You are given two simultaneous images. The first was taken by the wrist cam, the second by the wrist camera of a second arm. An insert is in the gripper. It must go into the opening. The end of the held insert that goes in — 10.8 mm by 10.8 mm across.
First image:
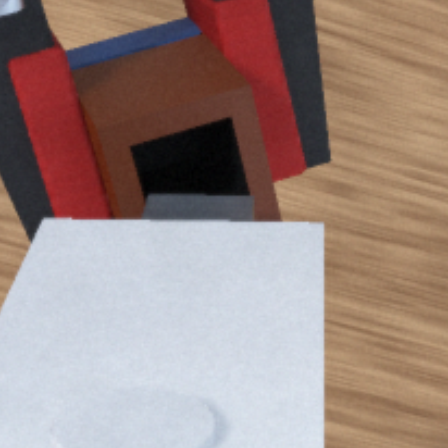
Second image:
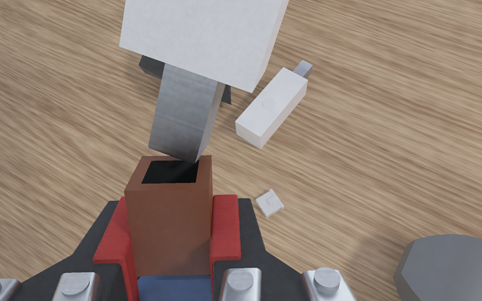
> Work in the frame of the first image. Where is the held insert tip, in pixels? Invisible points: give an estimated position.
(202, 242)
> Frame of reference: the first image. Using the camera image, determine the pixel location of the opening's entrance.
(193, 179)
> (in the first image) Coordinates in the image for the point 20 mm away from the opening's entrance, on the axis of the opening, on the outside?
(240, 249)
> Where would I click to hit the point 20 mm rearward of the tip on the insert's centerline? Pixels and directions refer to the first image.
(187, 322)
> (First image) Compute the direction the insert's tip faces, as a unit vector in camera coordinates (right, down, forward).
[-0.02, -0.43, 0.90]
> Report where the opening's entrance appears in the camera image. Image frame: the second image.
(172, 171)
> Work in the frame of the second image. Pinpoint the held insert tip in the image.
(179, 147)
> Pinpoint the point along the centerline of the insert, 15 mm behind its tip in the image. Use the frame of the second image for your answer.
(194, 85)
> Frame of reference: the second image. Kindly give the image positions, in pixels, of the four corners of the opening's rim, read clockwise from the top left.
(151, 160), (199, 160), (195, 182), (140, 183)
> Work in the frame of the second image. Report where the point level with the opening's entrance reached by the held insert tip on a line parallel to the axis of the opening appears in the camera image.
(180, 159)
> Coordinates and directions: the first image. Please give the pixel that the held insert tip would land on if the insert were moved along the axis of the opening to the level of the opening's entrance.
(196, 231)
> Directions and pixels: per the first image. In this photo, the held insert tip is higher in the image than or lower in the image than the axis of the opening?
lower
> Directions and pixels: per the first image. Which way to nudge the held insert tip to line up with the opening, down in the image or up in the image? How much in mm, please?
5.8 mm up
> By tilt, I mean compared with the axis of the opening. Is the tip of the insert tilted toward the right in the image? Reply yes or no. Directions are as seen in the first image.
yes
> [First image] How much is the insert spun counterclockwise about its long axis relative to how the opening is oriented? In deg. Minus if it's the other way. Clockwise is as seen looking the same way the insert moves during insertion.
-12
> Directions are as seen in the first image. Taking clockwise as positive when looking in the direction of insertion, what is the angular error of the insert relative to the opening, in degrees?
12°
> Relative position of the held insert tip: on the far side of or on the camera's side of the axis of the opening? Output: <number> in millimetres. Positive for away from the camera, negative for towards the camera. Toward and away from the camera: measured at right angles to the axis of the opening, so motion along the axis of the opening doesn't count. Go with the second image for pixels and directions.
5.4
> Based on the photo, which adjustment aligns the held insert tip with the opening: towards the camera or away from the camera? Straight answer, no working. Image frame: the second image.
towards
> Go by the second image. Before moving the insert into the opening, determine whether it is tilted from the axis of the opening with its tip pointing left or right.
left
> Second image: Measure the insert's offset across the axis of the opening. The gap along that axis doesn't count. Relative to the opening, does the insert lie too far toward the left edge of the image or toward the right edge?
It lies too far toward the right edge.
